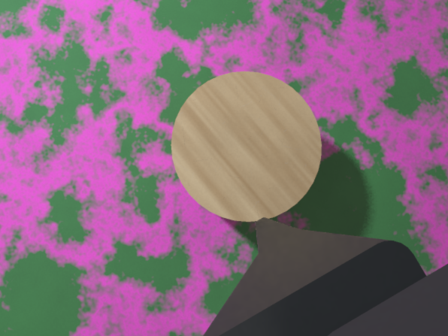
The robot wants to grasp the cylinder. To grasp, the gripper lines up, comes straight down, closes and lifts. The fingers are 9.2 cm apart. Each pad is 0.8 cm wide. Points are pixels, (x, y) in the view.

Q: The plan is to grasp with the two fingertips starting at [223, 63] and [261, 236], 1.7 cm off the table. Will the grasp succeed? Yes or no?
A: Yes
